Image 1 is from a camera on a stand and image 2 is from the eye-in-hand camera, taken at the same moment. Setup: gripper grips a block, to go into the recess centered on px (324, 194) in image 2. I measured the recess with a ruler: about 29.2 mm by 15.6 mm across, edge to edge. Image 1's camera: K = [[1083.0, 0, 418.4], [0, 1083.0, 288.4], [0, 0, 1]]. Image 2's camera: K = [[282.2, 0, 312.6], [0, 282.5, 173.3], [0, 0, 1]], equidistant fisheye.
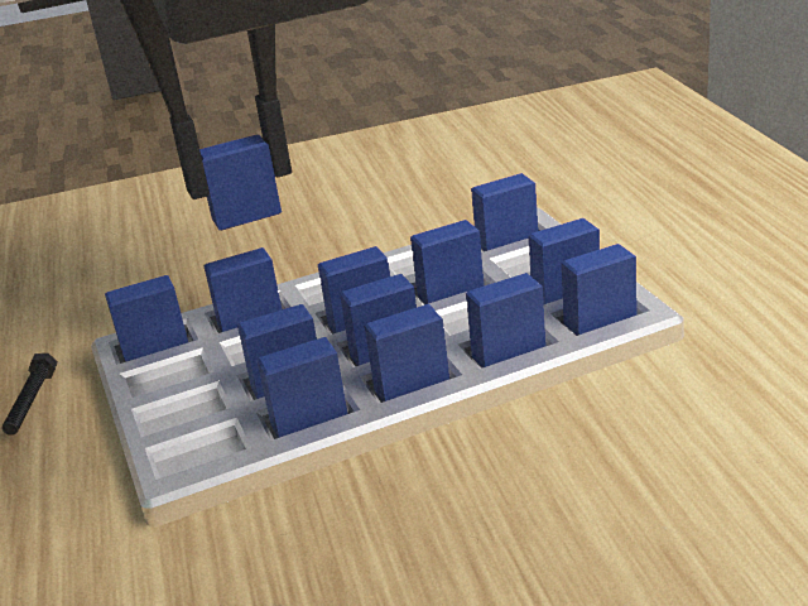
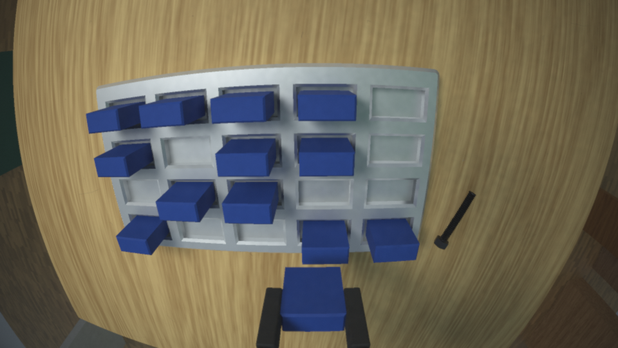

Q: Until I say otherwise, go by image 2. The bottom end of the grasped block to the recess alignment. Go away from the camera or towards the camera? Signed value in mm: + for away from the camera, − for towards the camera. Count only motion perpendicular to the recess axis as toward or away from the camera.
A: -21.8
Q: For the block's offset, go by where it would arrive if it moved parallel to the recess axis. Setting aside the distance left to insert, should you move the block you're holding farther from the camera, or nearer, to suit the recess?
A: Nearer
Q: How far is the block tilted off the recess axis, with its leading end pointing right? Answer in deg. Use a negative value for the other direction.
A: 0
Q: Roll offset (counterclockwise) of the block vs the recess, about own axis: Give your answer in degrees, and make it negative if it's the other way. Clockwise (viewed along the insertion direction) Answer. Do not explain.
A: 0
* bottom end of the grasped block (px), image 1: [247, 217]
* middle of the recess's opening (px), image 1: [266, 341]
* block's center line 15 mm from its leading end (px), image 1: [239, 182]
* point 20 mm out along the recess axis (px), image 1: [256, 297]
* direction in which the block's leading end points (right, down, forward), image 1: [0.12, 0.86, 0.49]
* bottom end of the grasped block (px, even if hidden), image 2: [312, 274]
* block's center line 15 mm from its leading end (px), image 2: [312, 298]
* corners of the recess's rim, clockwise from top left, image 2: [298, 181], [351, 181], [349, 206], [298, 207]
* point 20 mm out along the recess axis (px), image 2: [325, 211]
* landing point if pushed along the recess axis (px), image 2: [312, 228]
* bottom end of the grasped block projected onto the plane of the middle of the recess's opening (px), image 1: [266, 310]
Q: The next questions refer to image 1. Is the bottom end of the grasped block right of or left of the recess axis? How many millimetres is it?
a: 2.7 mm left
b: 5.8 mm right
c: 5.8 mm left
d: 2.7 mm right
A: d
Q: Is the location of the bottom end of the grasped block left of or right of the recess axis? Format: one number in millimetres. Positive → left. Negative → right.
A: -2.7
